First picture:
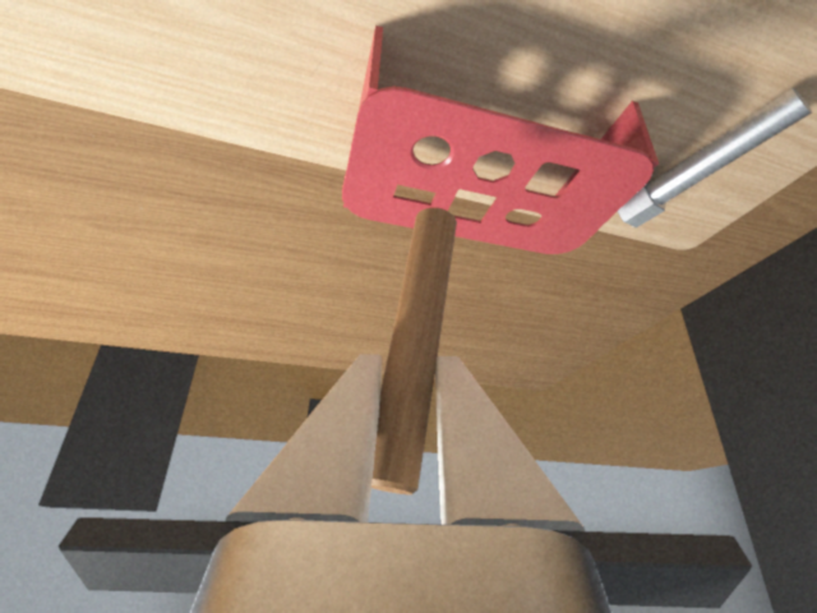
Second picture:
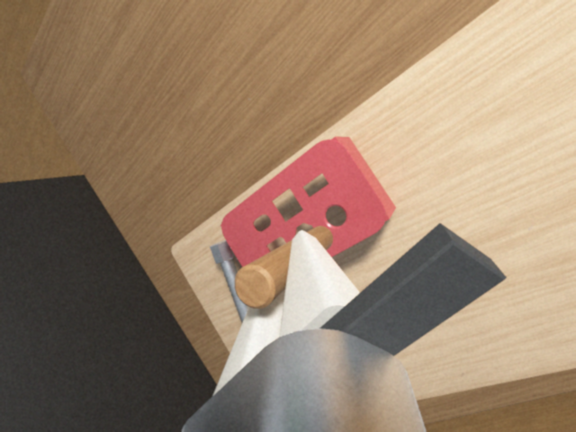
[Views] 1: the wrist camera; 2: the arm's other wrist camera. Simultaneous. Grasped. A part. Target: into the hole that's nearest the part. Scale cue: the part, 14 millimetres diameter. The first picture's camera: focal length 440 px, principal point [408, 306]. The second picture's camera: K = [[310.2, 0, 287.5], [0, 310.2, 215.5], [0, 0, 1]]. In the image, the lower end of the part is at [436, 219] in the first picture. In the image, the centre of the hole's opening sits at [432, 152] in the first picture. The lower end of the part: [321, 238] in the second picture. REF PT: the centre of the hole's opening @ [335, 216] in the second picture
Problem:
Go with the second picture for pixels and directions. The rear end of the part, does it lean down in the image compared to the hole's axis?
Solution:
No

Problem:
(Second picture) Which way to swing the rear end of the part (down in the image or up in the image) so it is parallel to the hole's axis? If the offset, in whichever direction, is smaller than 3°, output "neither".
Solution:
Down

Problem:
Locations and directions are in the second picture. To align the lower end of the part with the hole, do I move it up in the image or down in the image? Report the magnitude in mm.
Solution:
Up, 4 mm

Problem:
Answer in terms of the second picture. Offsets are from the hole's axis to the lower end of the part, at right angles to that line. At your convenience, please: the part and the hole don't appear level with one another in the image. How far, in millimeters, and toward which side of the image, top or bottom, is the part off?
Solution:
Toward the bottom, 4 mm

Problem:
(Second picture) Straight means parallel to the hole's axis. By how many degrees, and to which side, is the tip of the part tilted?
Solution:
5° to the left

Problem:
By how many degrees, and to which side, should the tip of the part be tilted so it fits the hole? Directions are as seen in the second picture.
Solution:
5° to the right
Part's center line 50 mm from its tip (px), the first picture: [413, 354]
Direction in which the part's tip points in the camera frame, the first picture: [0.17, -0.87, 0.47]
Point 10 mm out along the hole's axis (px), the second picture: [330, 219]
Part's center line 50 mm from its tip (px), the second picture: [291, 259]
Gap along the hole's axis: 37 mm
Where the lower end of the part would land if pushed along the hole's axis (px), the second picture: [339, 222]
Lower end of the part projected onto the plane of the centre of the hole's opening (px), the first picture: [436, 143]

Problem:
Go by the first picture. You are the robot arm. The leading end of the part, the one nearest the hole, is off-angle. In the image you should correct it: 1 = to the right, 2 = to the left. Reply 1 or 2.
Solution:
2
